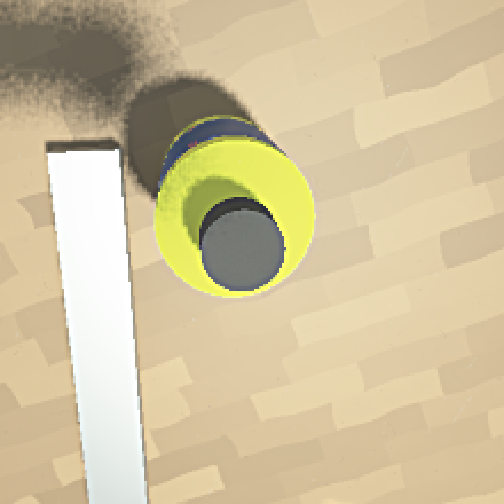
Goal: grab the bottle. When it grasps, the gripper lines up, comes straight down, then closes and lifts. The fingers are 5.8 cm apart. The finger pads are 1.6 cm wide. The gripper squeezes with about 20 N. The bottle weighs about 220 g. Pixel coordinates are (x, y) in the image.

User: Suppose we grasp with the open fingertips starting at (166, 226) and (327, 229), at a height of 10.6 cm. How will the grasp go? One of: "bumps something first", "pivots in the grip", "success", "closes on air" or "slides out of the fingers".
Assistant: success
